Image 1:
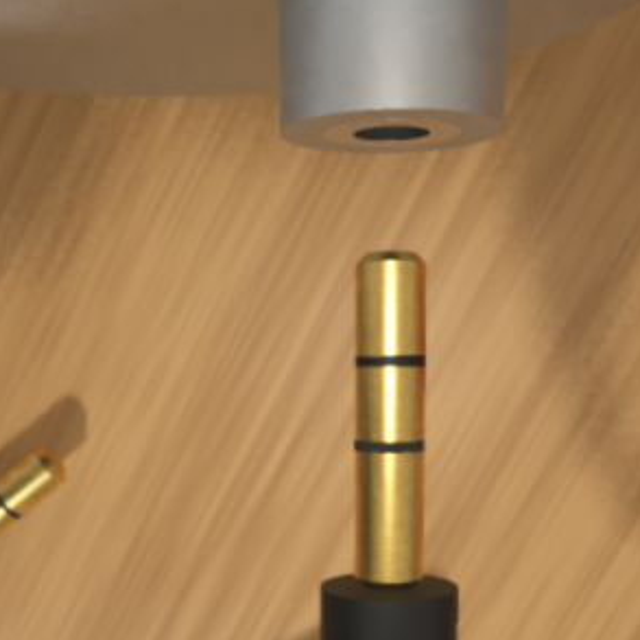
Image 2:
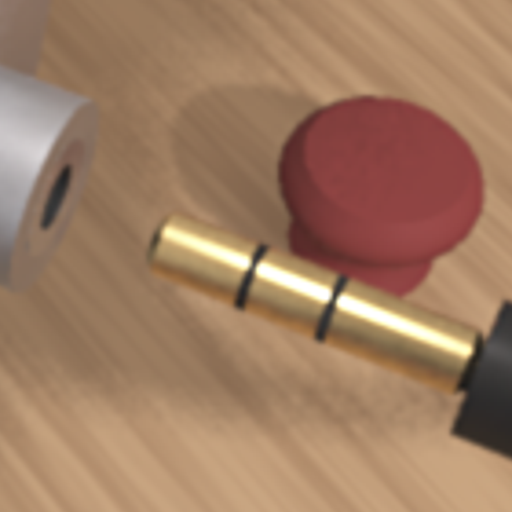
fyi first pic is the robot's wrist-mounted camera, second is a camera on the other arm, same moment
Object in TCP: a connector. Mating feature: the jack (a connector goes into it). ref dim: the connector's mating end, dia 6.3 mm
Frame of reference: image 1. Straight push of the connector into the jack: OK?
Yes. It's lined up and straight, so push it straight in.
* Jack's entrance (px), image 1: [391, 133]
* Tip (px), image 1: [390, 253]
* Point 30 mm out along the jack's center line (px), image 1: [390, 474]
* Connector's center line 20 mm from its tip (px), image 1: [389, 477]
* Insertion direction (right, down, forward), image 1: [-0.01, -0.99, -0.13]
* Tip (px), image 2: [156, 239]
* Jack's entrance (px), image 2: [56, 197]
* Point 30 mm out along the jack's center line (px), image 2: [362, 320]
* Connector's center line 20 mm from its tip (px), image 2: [364, 322]
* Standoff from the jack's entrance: 10.3 mm
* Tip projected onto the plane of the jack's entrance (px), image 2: [55, 198]
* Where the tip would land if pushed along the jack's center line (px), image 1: [391, 133]
